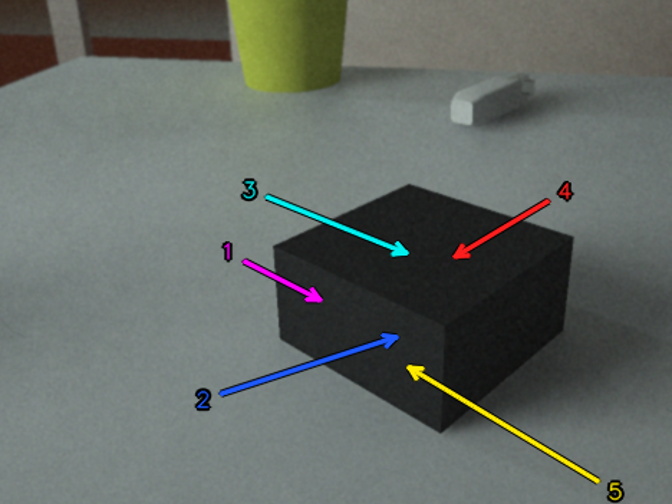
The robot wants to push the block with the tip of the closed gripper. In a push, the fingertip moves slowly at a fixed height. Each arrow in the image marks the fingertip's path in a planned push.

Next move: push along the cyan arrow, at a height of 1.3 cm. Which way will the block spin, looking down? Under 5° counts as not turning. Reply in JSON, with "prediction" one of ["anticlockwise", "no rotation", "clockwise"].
{"prediction": "clockwise"}
